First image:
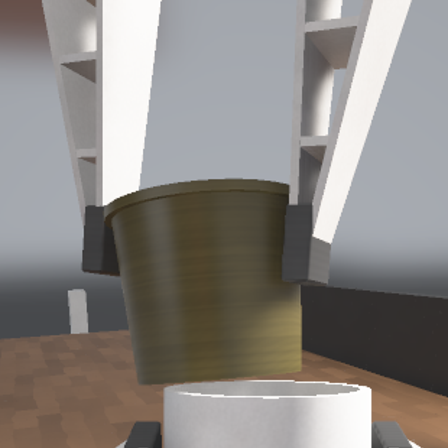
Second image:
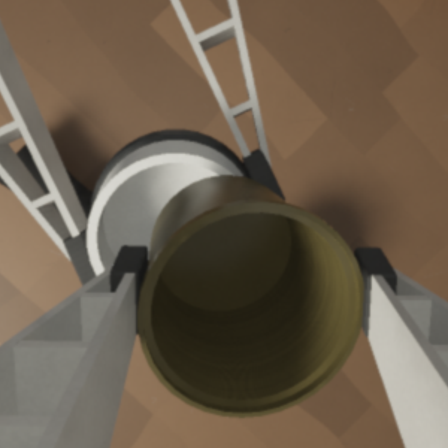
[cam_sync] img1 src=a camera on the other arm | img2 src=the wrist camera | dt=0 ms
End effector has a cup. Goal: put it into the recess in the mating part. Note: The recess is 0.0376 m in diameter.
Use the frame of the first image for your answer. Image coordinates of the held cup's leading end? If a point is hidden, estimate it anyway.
[220, 377]
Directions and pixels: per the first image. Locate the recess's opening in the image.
[267, 387]
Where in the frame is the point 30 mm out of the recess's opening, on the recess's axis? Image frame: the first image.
[267, 240]
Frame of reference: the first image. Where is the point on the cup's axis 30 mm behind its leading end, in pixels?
[208, 237]
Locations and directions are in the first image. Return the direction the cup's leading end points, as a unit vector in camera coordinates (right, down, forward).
[0.09, 1.00, -0.02]
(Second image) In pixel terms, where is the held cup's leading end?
[223, 245]
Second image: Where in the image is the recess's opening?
[175, 239]
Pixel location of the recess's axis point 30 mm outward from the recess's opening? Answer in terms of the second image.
[174, 292]
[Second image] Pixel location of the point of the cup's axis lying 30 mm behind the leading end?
[247, 299]
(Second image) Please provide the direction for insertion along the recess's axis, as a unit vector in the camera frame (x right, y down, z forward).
[-0.07, -0.21, 0.97]
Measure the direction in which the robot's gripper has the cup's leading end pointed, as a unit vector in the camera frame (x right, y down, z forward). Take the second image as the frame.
[-0.16, -0.21, 0.96]
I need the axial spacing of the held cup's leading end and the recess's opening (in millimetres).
2 mm
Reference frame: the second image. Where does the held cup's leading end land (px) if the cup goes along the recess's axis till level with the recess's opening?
[222, 242]
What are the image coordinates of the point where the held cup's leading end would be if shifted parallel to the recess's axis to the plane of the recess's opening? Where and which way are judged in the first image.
[220, 385]
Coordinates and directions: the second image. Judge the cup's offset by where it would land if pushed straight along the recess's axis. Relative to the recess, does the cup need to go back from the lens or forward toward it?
Forward toward the lens, 2 mm.
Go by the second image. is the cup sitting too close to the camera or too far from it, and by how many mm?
too far from the camera, 2 mm
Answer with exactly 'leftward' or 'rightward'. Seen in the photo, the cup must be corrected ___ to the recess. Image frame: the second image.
leftward
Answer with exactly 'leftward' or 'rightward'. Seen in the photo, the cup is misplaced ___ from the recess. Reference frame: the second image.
rightward
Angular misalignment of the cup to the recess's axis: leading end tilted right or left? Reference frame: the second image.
left
